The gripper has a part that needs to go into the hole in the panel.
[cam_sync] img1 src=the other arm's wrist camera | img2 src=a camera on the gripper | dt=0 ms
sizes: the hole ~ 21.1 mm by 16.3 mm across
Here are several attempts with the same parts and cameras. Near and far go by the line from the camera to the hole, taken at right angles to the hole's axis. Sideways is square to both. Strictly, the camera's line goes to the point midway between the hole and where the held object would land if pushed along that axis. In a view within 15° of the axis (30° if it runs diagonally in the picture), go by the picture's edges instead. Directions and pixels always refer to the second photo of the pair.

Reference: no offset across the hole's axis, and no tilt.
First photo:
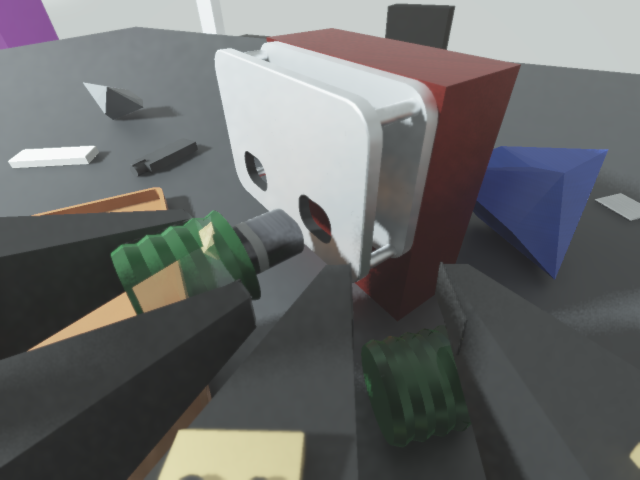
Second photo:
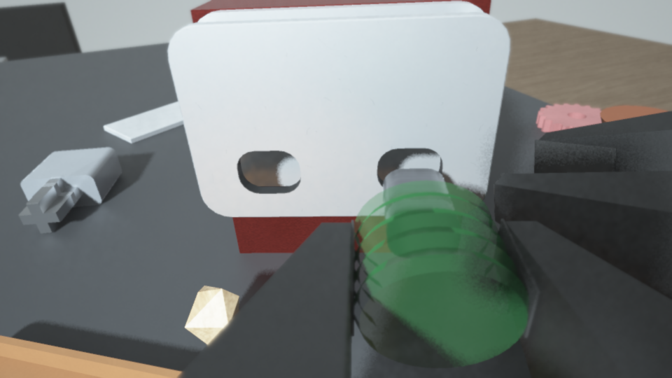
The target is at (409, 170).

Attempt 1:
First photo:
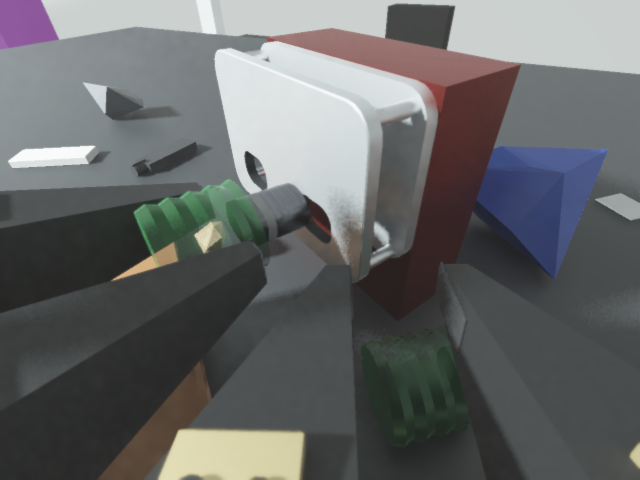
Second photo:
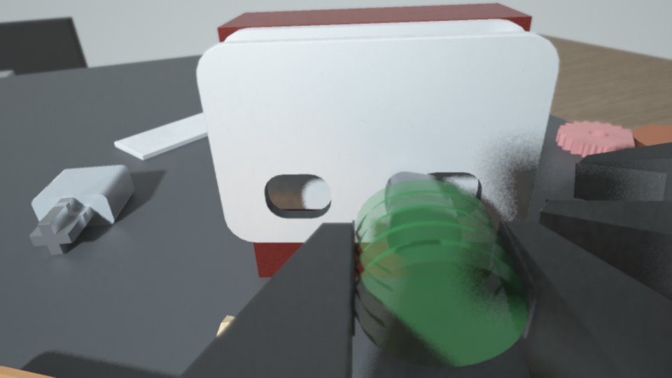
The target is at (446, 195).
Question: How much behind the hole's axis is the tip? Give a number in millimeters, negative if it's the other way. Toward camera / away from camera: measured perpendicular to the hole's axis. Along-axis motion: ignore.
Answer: -5

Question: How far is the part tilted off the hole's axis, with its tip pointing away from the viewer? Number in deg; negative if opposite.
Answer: 2

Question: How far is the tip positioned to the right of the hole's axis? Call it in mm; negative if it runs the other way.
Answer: -9

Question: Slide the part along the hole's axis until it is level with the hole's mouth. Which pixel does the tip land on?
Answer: (414, 190)

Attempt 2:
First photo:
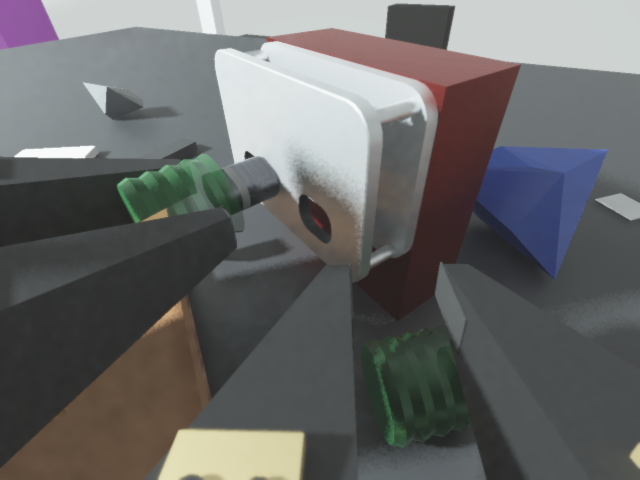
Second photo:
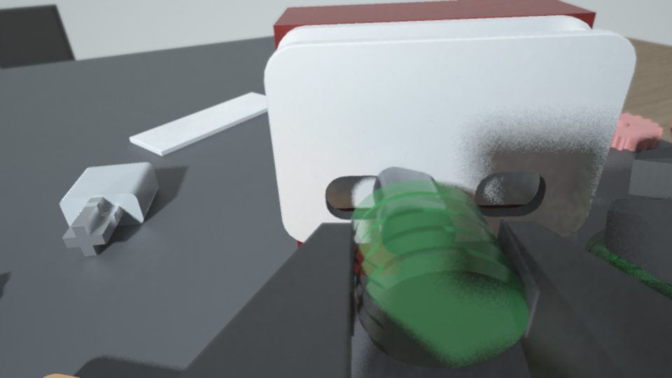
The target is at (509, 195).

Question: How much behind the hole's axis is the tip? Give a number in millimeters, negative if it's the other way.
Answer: -17

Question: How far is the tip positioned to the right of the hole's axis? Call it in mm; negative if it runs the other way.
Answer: -28

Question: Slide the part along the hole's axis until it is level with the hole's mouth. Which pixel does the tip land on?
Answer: (402, 186)
